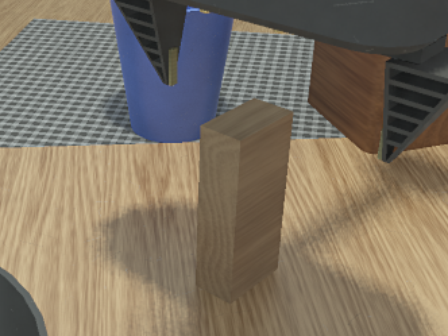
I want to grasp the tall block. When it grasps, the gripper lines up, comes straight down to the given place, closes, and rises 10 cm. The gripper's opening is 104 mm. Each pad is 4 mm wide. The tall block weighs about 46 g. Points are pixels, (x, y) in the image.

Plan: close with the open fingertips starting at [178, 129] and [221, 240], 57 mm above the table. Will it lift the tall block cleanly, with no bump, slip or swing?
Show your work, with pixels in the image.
Way in: clear.
The fingers overlap it by 31 mm from their tips.
They meet a corner or a slope.
That's too steep for friction to hold.
Answer: No.
